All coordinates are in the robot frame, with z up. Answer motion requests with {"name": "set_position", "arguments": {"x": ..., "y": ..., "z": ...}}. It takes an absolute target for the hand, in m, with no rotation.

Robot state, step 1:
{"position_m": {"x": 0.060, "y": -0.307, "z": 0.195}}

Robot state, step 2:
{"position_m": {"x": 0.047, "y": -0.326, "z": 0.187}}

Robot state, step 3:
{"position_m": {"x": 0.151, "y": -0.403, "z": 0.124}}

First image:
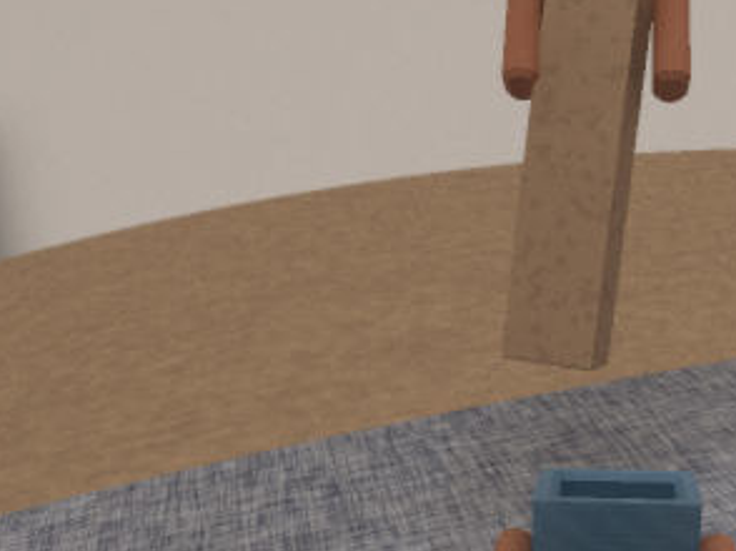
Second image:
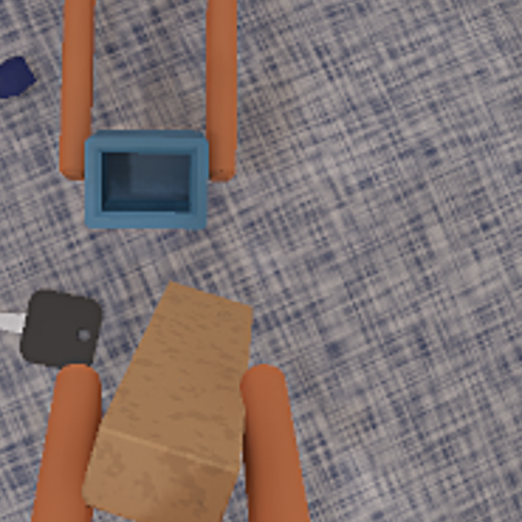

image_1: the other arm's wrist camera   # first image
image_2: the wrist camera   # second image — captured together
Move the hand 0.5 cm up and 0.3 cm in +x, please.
{"name": "set_position", "arguments": {"x": 0.154, "y": -0.403, "z": 0.129}}

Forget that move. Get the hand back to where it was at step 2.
{"name": "set_position", "arguments": {"x": 0.047, "y": -0.326, "z": 0.187}}
